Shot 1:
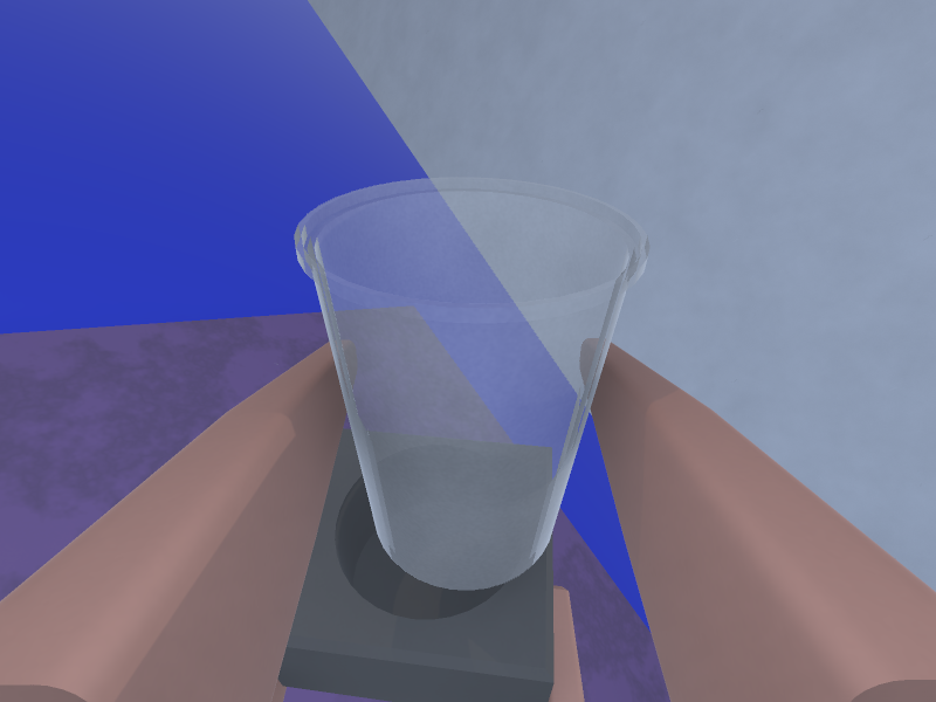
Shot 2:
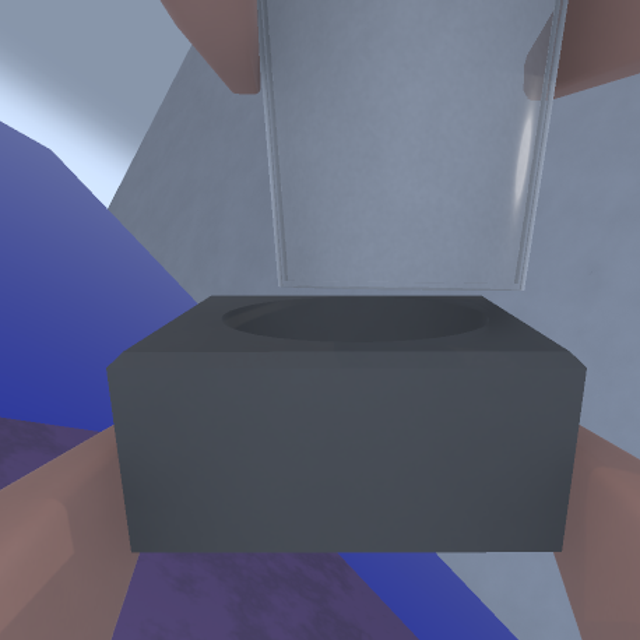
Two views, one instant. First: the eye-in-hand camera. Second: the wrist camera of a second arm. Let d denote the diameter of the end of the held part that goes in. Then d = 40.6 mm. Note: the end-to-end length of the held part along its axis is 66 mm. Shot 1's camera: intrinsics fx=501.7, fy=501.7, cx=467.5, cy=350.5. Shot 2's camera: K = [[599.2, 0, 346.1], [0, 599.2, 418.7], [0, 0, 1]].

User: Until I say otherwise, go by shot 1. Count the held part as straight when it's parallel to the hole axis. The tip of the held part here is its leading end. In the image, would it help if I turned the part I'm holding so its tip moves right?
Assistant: Yes
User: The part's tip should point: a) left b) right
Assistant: b
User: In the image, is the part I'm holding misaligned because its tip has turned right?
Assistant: No
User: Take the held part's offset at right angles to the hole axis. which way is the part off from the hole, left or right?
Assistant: right
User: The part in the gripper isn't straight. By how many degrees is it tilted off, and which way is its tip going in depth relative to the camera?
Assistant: 6°, tip toward the camera
